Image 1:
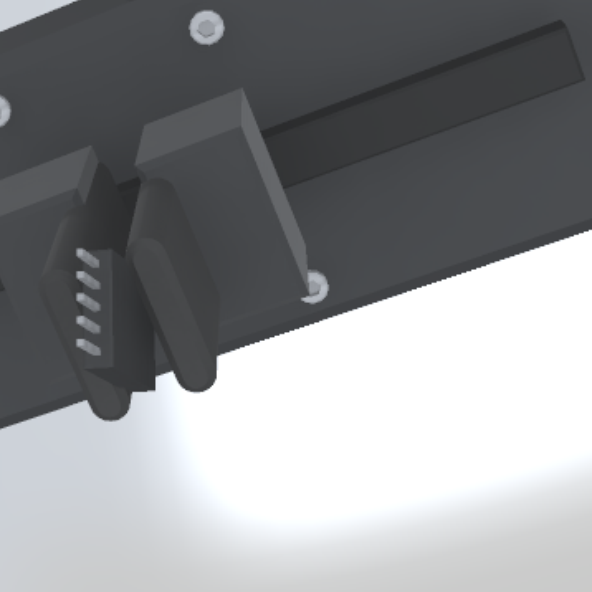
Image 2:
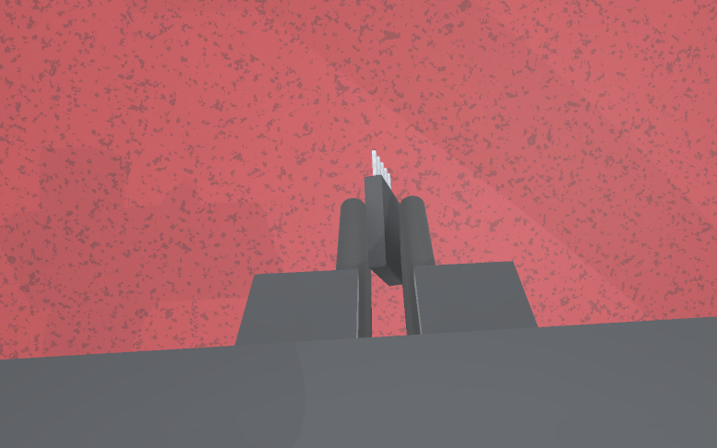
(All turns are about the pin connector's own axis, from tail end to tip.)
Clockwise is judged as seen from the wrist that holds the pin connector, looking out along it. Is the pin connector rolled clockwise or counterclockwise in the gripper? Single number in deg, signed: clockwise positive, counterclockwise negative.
-15

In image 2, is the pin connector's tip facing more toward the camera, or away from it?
Away

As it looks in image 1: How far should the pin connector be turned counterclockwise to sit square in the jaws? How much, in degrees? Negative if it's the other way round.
15

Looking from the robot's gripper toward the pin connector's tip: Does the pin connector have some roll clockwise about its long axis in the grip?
No
